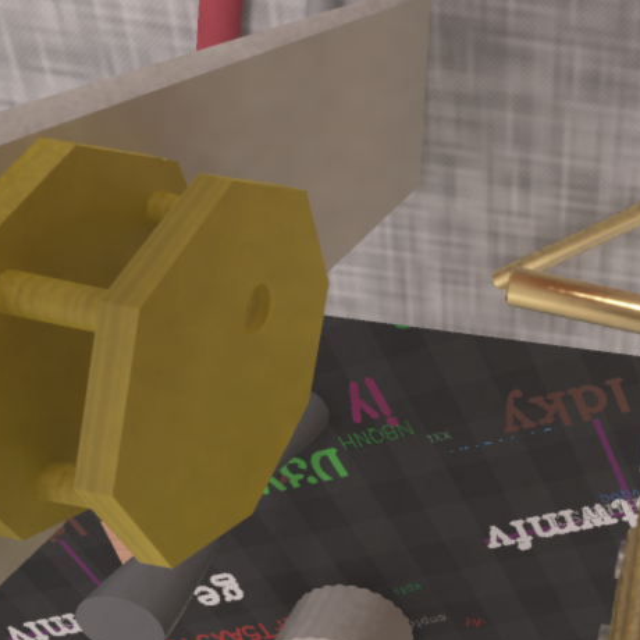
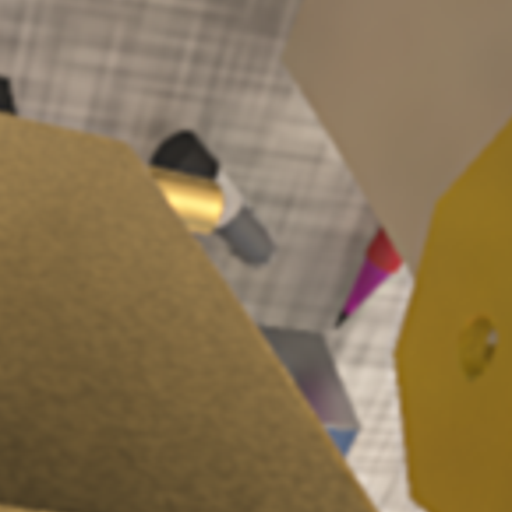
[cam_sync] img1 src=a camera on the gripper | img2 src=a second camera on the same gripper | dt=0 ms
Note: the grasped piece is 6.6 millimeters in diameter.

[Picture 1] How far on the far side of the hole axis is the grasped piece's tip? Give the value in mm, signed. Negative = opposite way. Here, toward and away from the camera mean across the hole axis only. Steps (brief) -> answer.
Picture 1: tip at [509, 285], hole at [260, 309]
Picture 2: tip at [214, 208], hole at [475, 346]
Let g be the gap along the axis, d the offset away from picture 1's camera, and s the offset downward in picture 1
s ≈ -11.6 mm
In picture 1 it looks 34.0 mm out along the axis: 0.92 g + 0.4 d + 0.02 s = 34.0
In picture 2 it looks -10.5 mm across the axis (down is positive): -0.89 d - 0.46 s = -10.5
Solving: g = 29.5 mm, d = 17.8 mm
Final answer: 17.8
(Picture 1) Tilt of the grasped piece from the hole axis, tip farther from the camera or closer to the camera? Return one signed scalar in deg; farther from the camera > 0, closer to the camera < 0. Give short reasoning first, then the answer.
If it were straight, the grasped piece would be seen about 81° from end-on
It's seen about 81° from end-on
Its tail end leans 81 - 81 = 0°
Final answer: 0
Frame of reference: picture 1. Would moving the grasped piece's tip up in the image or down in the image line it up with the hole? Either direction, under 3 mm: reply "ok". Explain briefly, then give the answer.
Tip at [509, 285], hole at [260, 309]
Gap along the axis ≈ 29.6 mm
Pushed straight in, it lands at [326, 244]
Its miss has a component of 77.4 px up in the image
Scale that way ≈ 6.69 px/mm
Offset = 77.4 / 6.69 = 11.6 mm
Final answer: Down
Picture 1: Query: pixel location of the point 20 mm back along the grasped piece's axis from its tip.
[629, 311]
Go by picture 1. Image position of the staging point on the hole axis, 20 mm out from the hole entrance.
[405, 340]
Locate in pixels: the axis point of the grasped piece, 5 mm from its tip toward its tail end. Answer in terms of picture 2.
[177, 200]
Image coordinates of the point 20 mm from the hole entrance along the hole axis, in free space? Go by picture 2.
[333, 319]
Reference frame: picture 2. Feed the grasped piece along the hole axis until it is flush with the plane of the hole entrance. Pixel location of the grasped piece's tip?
[414, 253]
